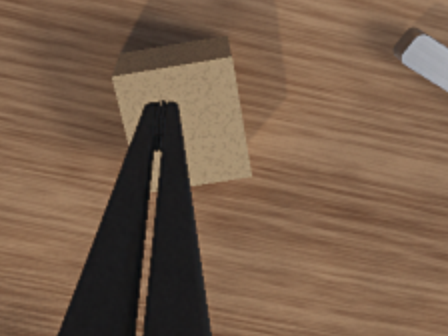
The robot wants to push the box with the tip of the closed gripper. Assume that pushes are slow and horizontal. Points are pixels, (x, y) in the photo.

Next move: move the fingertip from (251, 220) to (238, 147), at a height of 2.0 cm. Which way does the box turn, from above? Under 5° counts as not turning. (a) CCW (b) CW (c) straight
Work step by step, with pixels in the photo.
In the photo, it goes mostly up.
The center of mass is at (184, 114). Projected to the push's height, it's at (184, 121).
The push's line passes right of the center of mass.
Pushing up, right of the center of mass, turns it counterclockwise.
Answer: a
